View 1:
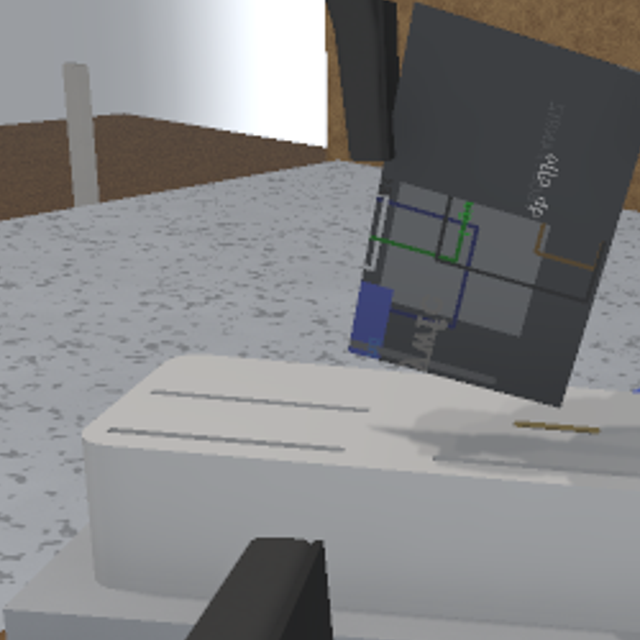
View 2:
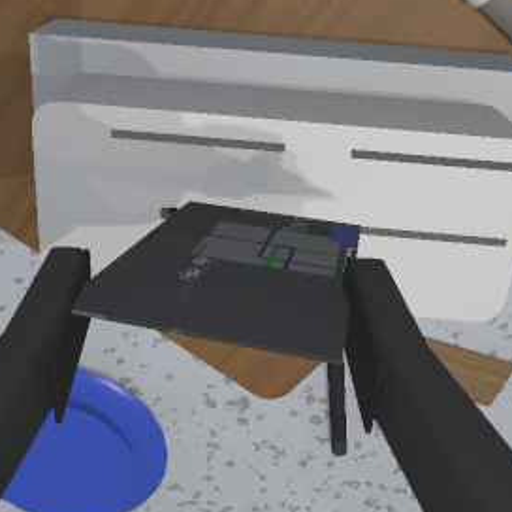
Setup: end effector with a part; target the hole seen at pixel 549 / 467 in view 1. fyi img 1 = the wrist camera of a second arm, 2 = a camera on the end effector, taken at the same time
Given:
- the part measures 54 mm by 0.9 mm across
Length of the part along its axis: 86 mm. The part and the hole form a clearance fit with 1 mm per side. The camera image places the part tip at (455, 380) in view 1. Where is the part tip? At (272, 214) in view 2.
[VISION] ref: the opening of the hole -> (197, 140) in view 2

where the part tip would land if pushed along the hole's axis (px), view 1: (453, 433)
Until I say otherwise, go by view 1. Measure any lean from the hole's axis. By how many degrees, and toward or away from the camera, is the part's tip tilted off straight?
11 degrees, away from the camera.
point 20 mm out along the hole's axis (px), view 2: (191, 164)
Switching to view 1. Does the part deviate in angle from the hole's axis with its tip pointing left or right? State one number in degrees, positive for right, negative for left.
-11
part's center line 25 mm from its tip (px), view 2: (256, 237)
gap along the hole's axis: 14 mm
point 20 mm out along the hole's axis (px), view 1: (554, 389)
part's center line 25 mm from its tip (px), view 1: (477, 292)
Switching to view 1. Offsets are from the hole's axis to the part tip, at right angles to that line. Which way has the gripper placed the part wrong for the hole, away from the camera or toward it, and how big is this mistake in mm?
Away from the camera, 19 mm.
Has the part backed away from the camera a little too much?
Yes
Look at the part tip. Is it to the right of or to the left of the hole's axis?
left
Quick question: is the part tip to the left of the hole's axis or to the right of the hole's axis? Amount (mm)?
left, 24 mm
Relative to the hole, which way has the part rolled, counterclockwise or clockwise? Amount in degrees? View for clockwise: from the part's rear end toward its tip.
counterclockwise, 1°
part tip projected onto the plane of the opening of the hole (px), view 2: (271, 194)
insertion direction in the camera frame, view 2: [0.06, -0.42, 0.91]
